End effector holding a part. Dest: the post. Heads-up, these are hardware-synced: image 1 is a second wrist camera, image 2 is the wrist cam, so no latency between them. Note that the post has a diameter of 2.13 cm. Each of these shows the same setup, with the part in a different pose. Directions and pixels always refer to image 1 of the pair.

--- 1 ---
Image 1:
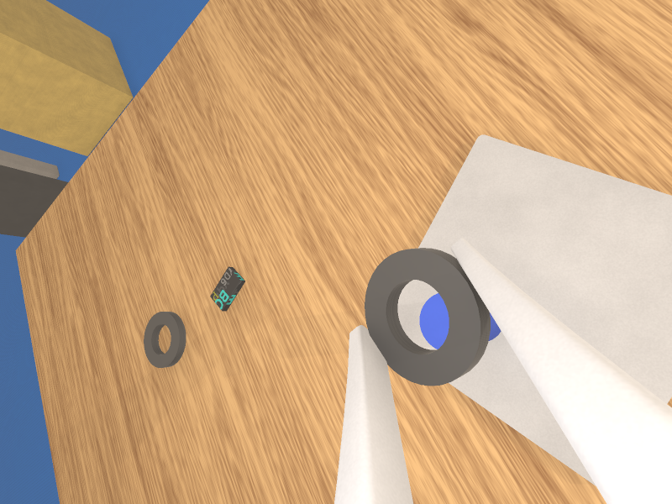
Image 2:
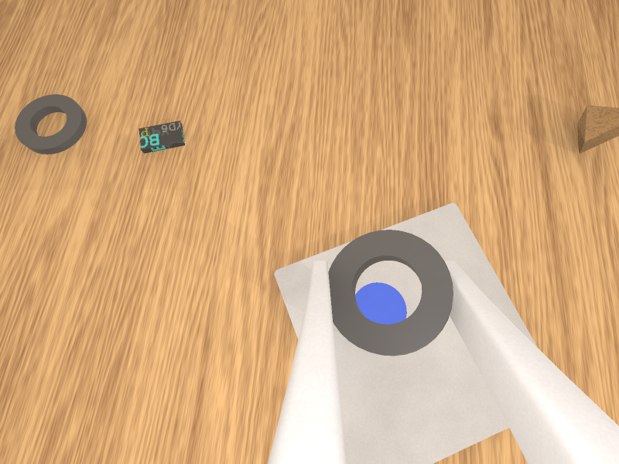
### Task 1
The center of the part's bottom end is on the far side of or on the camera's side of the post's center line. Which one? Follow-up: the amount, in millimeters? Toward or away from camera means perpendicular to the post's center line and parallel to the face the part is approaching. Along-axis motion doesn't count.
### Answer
far side, 2.0 mm
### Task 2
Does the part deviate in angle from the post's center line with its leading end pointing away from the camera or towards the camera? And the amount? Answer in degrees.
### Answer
towards, 17.1 degrees
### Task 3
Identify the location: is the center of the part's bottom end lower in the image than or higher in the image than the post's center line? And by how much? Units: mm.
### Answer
higher, 3.2 mm
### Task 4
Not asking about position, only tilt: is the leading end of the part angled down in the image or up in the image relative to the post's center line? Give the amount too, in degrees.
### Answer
up, 8.0 degrees
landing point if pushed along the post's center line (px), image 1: (442, 313)
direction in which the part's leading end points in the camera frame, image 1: [0.72, -0.06, 0.69]
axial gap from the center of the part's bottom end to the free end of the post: 17.6 mm

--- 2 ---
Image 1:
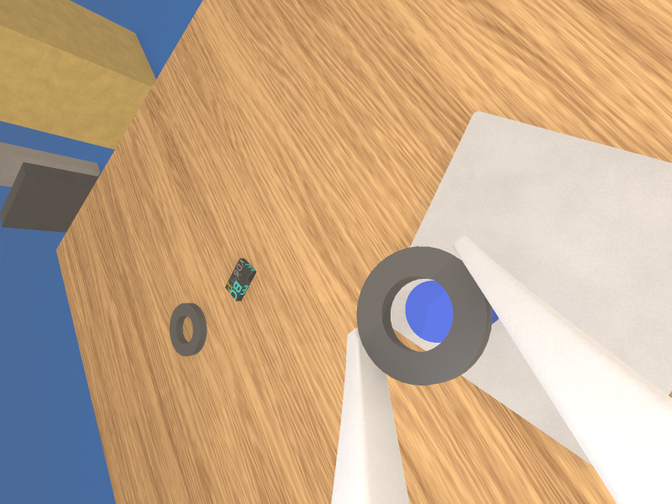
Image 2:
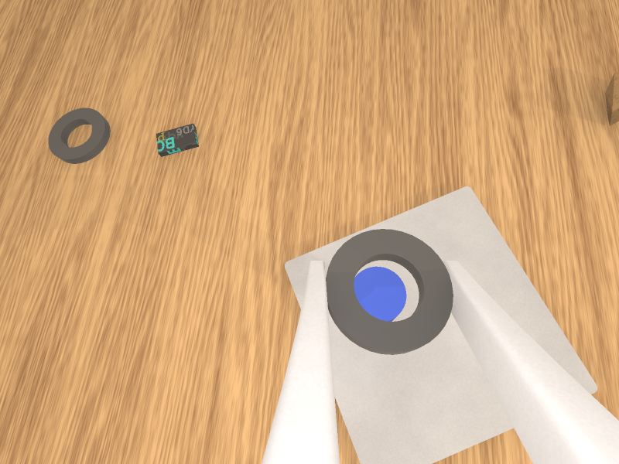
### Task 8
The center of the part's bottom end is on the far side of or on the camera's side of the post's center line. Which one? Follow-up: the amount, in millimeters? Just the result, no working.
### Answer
camera's side, 2.2 mm
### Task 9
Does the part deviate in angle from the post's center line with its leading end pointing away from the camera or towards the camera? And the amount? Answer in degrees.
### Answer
away, 3.4 degrees
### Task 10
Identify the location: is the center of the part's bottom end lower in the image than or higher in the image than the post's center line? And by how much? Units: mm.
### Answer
lower, 0.5 mm
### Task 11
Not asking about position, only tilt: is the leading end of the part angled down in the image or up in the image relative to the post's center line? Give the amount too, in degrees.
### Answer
down, 8.2 degrees
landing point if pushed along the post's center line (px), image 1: (439, 311)
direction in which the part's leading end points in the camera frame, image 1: [0.56, 0.20, 0.80]
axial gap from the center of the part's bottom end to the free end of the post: 13.6 mm

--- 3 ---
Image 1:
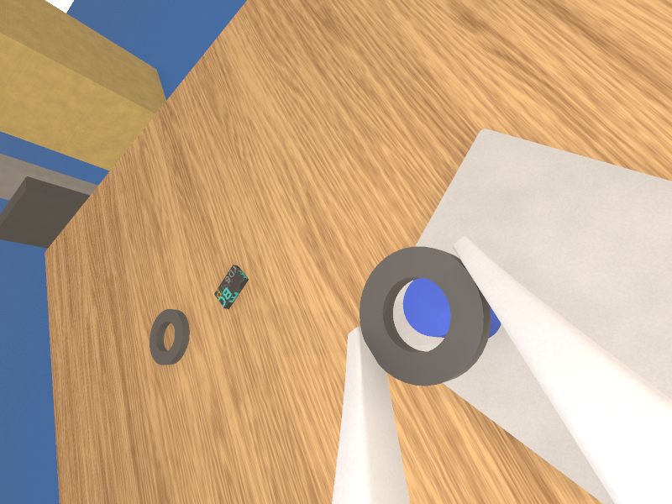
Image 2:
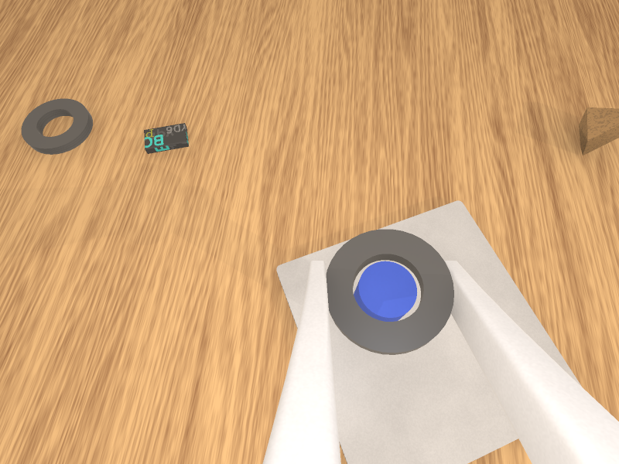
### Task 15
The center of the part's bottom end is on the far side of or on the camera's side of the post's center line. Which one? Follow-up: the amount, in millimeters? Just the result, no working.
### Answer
camera's side, 1.0 mm
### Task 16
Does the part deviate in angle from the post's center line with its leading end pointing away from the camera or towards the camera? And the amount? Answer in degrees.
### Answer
towards, 4.6 degrees
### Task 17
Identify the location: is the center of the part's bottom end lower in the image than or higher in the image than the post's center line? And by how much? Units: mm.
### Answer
lower, 3.8 mm
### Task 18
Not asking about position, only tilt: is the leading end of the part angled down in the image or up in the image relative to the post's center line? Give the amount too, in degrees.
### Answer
up, 5.8 degrees
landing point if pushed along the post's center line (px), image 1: (433, 315)
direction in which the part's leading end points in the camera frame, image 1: [0.64, 0.11, 0.76]
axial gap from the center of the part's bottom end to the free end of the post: 7.6 mm
